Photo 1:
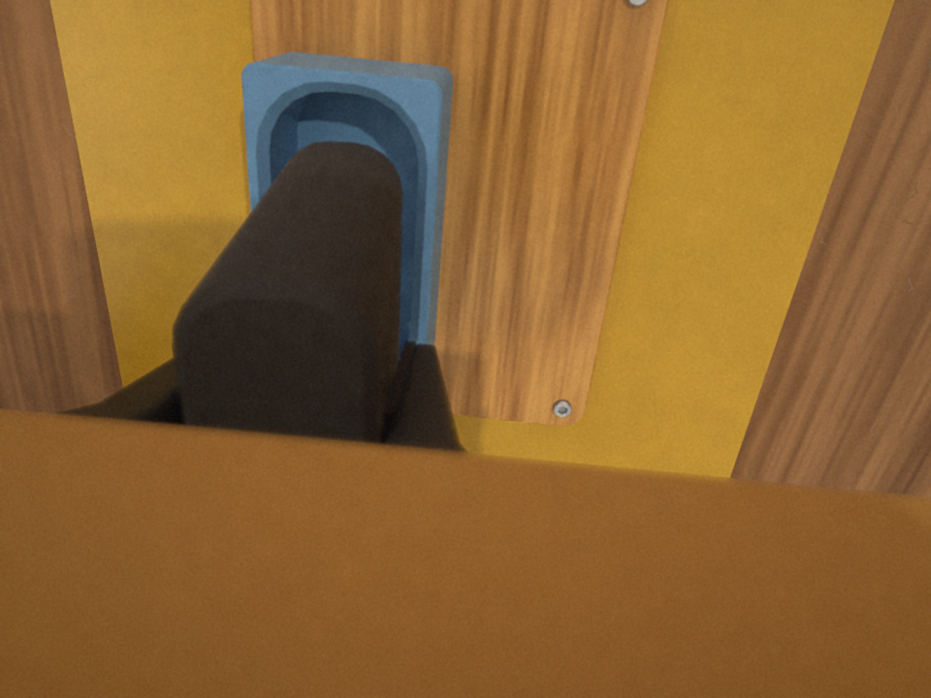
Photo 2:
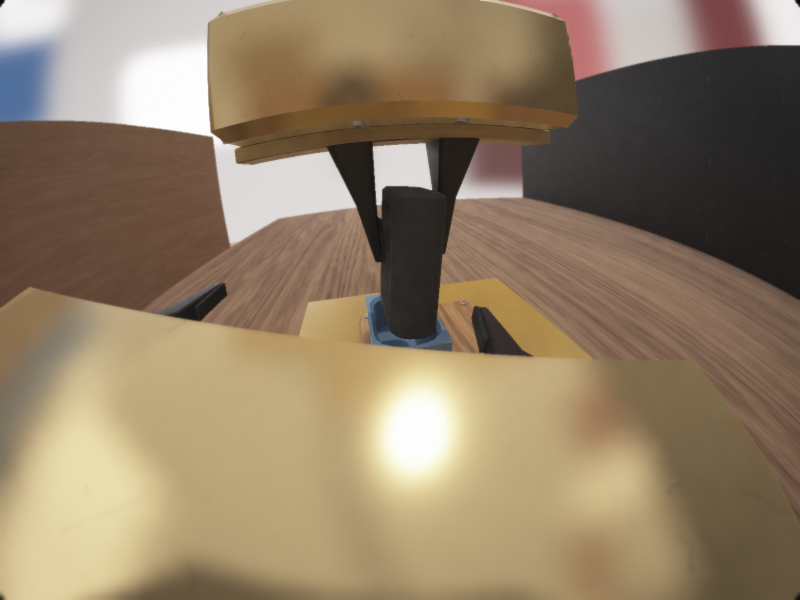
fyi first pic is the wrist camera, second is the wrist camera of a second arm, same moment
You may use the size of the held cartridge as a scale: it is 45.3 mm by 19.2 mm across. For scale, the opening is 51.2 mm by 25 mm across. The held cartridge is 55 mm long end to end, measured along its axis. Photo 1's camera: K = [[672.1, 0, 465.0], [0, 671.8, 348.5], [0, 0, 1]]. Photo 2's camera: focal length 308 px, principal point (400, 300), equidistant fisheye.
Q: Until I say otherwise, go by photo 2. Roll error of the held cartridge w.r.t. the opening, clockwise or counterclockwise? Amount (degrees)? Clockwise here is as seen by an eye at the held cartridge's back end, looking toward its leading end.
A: 1° counterclockwise

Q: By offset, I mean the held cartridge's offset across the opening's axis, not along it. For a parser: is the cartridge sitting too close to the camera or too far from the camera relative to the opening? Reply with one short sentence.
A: It is too close to the camera.

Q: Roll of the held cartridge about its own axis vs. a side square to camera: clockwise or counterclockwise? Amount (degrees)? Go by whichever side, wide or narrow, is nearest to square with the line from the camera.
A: 12° counterclockwise

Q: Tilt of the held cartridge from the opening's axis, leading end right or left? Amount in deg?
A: 6° left
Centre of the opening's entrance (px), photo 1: (341, 249)
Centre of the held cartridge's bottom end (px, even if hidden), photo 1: (346, 272)
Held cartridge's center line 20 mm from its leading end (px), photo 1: (330, 326)
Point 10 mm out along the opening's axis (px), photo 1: (327, 270)
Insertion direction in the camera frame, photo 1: [0.07, -0.47, 0.88]
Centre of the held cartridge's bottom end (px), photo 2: (405, 314)
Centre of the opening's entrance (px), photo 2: (402, 314)
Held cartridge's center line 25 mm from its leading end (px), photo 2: (407, 260)
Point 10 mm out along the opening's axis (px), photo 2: (400, 294)
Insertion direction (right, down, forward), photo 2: [0.08, 0.91, 0.40]
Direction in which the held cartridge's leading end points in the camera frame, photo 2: [-0.03, 0.91, 0.41]
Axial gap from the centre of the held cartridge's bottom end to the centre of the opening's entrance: 1.8 mm
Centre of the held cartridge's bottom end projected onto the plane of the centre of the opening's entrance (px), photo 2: (405, 317)
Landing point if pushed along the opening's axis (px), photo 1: (348, 268)

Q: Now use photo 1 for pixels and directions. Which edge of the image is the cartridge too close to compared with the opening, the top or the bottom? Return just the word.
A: bottom
